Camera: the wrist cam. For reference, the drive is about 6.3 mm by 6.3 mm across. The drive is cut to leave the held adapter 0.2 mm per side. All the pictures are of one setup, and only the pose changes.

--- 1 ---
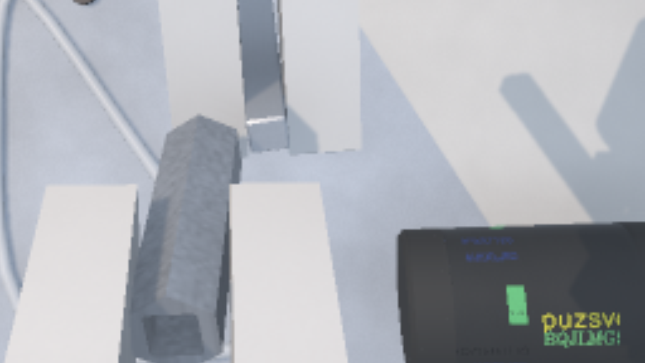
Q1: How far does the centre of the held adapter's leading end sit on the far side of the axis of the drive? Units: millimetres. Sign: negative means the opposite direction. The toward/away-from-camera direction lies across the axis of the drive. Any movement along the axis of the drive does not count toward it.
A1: 1.1
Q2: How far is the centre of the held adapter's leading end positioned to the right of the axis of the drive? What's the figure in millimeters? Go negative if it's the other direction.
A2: -10.0
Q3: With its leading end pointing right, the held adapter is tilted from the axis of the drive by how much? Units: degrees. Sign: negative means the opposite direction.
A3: 5
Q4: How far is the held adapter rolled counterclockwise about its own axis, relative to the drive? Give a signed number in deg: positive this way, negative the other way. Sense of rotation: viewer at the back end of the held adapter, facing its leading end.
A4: -2

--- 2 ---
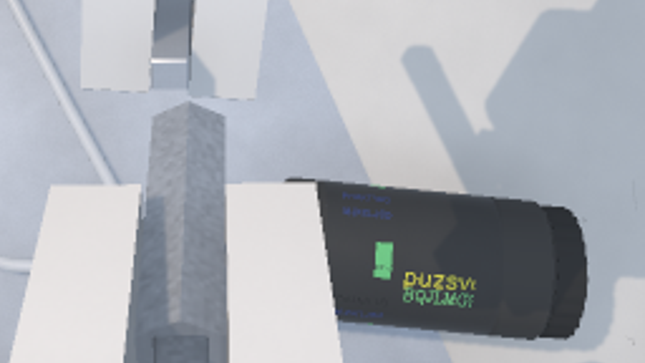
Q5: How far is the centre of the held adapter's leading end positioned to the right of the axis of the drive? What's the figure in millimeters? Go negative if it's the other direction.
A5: 3.6
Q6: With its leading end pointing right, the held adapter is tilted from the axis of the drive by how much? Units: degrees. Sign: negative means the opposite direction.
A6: 0
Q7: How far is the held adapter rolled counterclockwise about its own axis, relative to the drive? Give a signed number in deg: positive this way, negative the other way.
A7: 0

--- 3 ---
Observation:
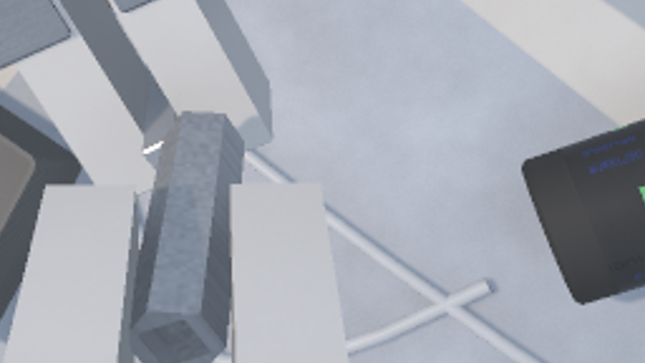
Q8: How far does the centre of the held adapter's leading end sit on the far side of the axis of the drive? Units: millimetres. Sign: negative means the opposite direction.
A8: -4.8
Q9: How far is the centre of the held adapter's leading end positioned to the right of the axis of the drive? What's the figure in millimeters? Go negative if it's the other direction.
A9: 5.4
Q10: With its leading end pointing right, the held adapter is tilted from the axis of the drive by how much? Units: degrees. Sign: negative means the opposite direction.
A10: 5
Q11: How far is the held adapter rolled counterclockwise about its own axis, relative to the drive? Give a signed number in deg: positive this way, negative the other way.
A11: -2
